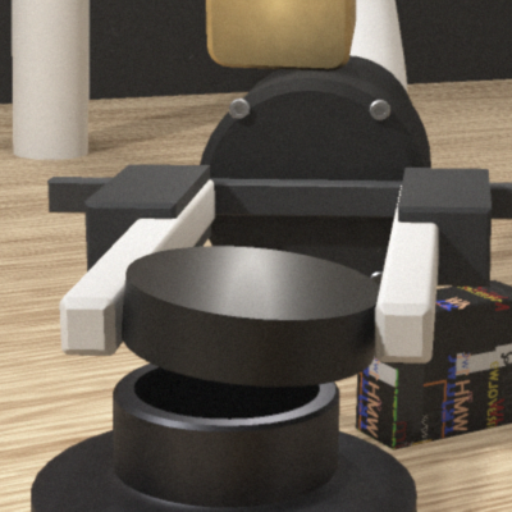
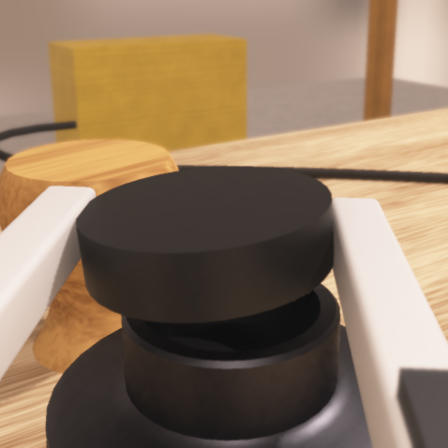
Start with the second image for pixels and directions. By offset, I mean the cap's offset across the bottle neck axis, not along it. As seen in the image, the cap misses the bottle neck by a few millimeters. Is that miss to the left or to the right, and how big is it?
To the left, 3.7 mm
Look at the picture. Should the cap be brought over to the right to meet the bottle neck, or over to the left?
right
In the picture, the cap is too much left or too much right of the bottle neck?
Too much left
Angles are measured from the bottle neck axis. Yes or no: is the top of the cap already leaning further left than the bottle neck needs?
yes
